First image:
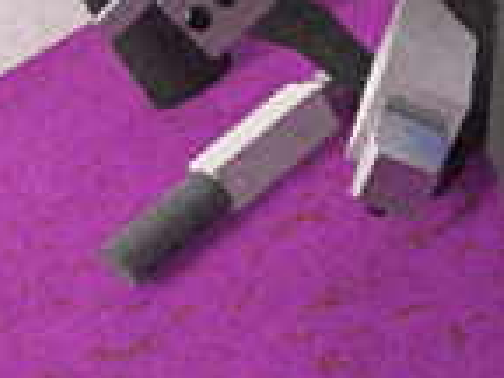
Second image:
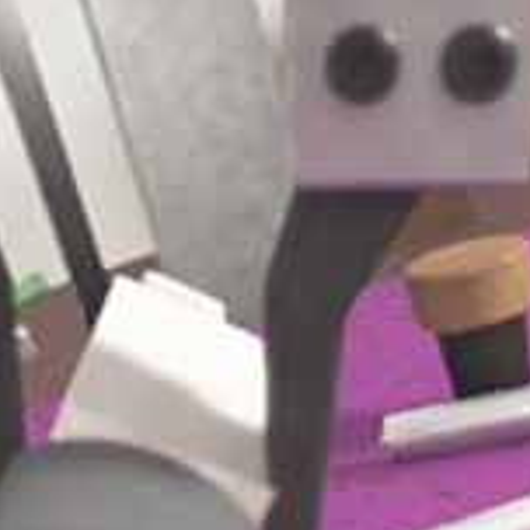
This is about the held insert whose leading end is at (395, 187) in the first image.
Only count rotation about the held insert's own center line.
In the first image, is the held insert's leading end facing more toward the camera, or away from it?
toward
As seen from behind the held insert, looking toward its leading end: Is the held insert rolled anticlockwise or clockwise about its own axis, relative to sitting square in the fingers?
clockwise
